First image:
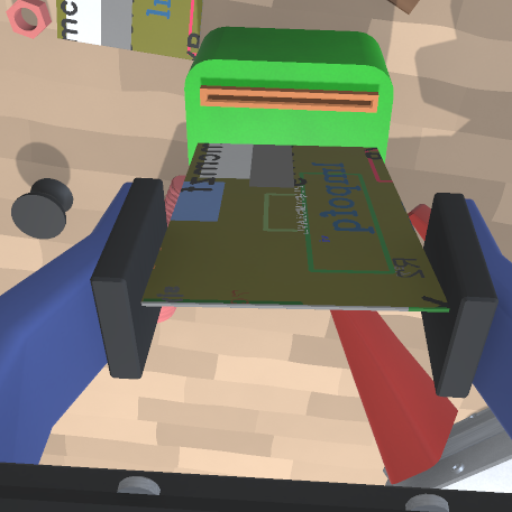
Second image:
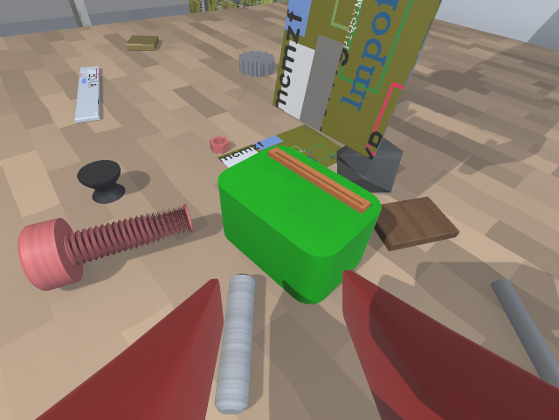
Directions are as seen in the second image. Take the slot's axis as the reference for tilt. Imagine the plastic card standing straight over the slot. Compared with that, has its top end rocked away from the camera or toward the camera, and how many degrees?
Away from the camera, 5 degrees.

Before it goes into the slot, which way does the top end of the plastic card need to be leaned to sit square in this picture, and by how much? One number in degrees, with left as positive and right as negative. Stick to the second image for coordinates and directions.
6°

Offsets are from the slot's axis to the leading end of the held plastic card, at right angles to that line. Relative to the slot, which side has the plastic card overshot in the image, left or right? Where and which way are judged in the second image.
Left

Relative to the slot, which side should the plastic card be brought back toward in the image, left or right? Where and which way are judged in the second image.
Right

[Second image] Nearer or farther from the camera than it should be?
nearer

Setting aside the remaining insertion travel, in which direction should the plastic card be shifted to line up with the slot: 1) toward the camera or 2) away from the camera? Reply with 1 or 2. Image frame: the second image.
2
